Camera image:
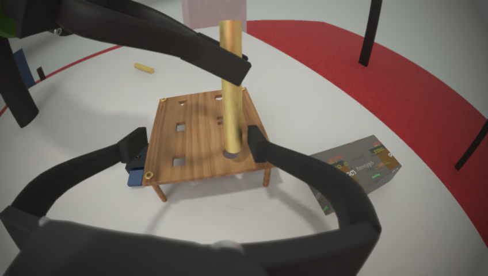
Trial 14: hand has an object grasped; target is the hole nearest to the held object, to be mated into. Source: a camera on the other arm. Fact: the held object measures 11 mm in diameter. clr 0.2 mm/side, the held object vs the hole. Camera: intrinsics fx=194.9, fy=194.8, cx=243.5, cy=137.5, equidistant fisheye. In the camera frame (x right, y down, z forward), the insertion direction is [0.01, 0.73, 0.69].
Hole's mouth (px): (230,152)
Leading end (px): (233,147)
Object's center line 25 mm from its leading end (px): (232,112)
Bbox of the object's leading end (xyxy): [225, 142, 242, 153]
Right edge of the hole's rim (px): (238,152)
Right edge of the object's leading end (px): (242,147)
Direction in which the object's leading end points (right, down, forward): [0.00, 0.83, 0.56]
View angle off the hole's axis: 42°
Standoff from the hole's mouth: 10.7 mm
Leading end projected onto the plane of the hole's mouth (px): (234,158)
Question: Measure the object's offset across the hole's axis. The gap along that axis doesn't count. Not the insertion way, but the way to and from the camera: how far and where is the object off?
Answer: 5.8 mm too close to the camera
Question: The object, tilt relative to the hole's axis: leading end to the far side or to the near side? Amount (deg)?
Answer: Near side, 9°
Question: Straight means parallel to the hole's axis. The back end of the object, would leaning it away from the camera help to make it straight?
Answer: No
